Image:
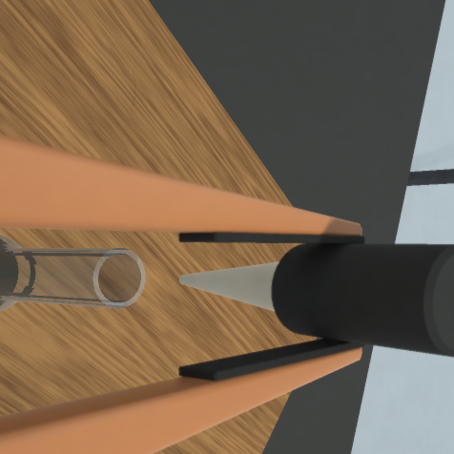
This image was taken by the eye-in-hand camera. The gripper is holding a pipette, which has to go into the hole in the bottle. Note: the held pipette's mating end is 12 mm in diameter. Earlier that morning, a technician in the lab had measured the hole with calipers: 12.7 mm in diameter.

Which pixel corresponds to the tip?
(183, 279)

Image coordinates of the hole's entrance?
(120, 278)

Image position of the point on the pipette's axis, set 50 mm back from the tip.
(321, 290)

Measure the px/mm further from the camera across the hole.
3.4

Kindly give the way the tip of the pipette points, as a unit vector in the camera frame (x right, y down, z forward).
[-0.75, -0.01, 0.66]

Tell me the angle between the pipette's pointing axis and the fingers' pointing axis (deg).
78.7°

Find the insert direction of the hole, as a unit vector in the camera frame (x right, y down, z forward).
[-0.86, 0.00, 0.50]

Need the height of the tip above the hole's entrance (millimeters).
20.7 mm

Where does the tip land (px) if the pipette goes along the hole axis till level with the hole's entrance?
(127, 277)

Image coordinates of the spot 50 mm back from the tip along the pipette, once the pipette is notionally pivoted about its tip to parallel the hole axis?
(354, 285)

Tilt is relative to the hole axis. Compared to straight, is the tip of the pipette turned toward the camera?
No

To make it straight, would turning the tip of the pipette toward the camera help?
Yes

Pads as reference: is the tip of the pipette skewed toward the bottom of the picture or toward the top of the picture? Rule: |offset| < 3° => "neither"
neither

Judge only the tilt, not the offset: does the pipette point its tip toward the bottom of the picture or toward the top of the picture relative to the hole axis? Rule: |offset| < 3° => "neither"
neither

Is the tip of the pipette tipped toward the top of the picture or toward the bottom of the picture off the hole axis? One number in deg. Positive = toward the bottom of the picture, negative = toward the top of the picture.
-1.3

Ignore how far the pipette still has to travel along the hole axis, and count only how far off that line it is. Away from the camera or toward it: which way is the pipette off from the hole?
away

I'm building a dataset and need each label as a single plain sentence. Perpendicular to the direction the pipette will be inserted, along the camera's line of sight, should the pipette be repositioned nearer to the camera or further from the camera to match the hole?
It should be repositioned nearer to the camera.
